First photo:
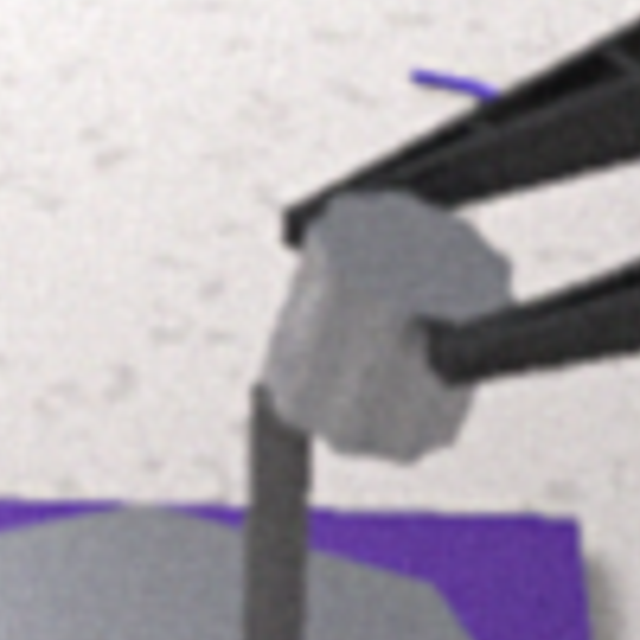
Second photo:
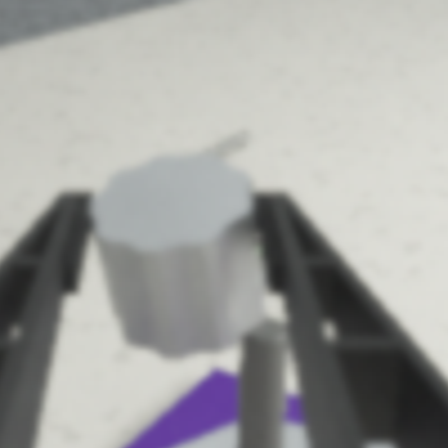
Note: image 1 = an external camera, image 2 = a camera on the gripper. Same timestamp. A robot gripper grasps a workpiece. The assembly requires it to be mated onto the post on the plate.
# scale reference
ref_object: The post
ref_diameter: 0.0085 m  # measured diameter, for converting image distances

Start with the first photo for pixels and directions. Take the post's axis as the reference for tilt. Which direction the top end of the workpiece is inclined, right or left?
It is inclined to the right.
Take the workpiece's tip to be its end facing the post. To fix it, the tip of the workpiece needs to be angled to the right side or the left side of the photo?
It needs to be angled to the right side.
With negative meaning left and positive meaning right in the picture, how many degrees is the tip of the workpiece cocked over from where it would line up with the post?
-15°
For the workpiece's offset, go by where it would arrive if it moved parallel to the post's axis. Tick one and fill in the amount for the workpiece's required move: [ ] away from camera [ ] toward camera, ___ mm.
Away from camera, 8.8 mm
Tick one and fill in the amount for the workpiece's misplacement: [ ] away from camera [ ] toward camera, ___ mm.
Toward camera, 8.8 mm
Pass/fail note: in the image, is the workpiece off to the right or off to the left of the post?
Off to the right
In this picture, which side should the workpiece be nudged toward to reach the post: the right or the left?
It should be nudged toward the left.
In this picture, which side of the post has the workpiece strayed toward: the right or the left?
It has strayed toward the right.
